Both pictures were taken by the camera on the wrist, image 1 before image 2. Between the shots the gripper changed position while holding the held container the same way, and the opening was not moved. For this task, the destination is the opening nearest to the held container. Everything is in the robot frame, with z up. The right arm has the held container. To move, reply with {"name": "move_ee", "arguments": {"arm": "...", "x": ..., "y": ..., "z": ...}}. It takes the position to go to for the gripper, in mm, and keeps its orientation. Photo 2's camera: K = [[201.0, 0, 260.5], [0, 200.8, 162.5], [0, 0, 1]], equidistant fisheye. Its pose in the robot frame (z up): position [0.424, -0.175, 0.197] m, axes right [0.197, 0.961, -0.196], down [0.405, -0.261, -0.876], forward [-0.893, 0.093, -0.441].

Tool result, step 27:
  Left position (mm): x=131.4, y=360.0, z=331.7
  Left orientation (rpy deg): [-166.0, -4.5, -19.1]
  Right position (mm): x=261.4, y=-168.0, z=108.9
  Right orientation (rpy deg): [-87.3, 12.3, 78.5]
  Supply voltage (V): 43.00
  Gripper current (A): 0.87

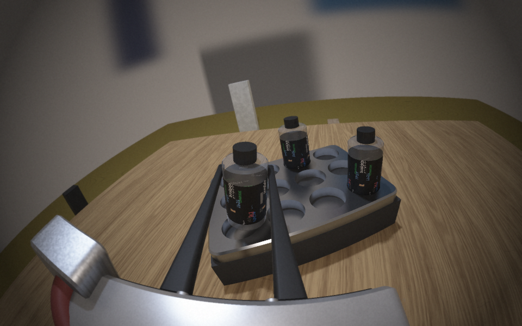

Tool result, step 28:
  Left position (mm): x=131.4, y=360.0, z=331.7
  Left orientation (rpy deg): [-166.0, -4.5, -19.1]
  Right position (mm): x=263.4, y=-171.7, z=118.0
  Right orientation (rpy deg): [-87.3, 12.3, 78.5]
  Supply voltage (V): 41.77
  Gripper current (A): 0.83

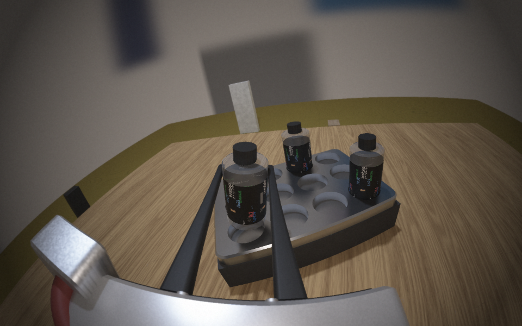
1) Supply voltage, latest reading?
41.77 V
